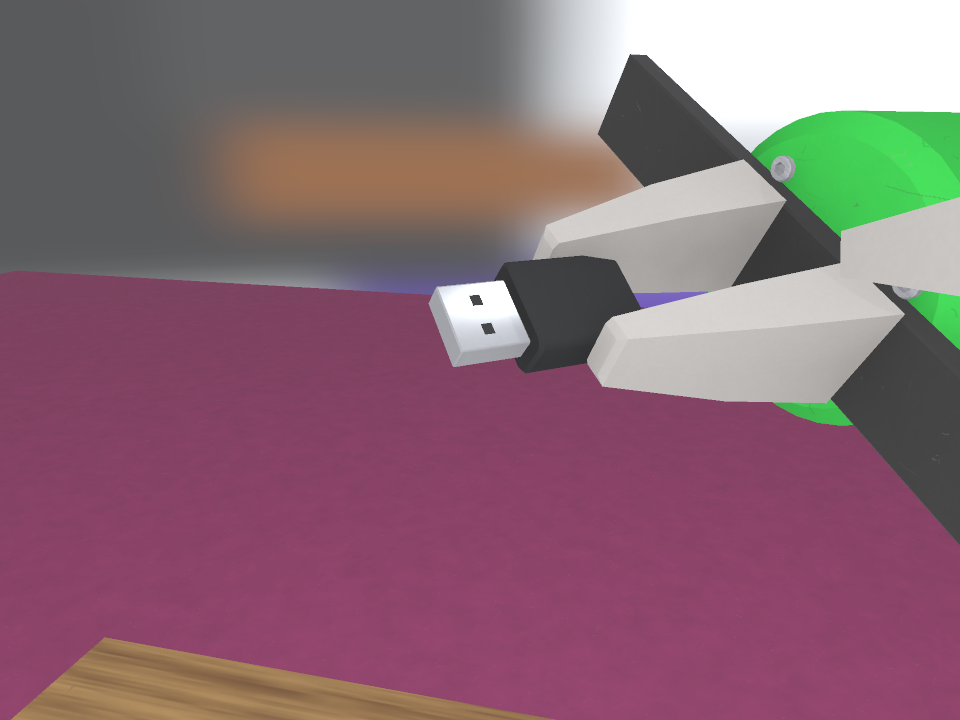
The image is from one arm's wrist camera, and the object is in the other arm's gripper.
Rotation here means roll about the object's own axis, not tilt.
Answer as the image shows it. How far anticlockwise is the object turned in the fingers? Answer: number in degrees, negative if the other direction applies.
-11.6

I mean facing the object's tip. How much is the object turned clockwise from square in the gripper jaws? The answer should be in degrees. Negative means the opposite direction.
11.6
